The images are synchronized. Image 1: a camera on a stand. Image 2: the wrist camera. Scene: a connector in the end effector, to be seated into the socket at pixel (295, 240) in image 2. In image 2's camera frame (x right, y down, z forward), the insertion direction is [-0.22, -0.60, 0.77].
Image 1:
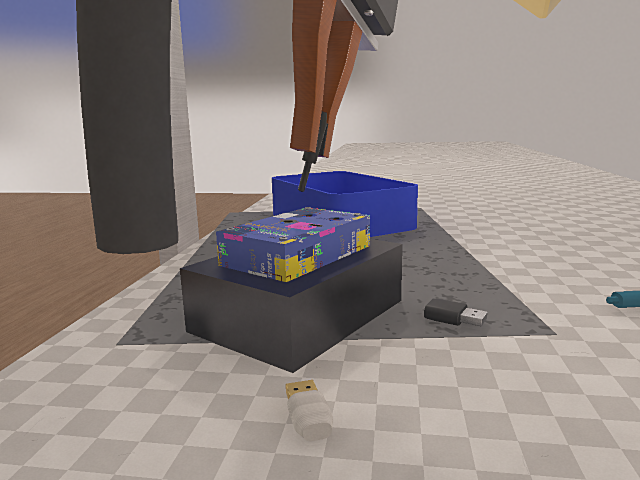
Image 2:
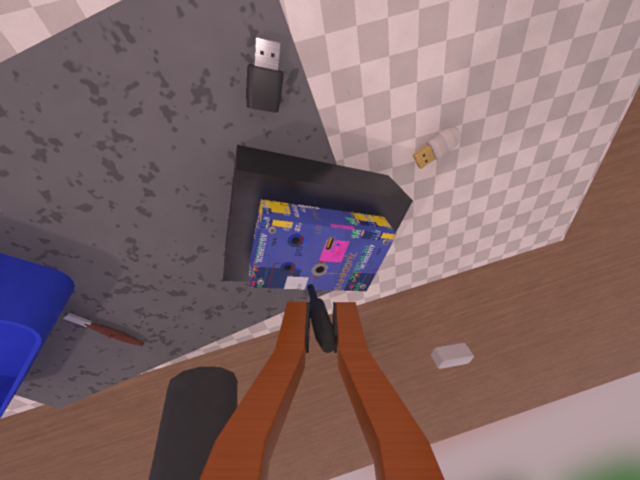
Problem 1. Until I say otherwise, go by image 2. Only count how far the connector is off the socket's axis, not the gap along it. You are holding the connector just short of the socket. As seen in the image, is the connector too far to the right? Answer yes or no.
Yes

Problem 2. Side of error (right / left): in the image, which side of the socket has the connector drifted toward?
Right

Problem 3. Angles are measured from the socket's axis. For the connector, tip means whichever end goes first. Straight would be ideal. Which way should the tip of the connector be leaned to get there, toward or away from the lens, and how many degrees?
Toward the lens, 17°

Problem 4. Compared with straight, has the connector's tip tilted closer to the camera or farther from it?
Farther from the camera.

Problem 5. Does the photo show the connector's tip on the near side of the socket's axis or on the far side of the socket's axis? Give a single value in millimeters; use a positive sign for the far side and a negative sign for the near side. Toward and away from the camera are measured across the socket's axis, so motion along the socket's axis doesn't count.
20.4
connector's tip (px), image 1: (300, 191)
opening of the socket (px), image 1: (336, 218)
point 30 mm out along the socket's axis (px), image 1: (335, 167)
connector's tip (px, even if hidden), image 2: (310, 286)
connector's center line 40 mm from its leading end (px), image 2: (325, 335)
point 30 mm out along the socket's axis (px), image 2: (305, 280)
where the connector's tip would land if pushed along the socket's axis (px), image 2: (304, 266)
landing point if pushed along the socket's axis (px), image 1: (301, 218)
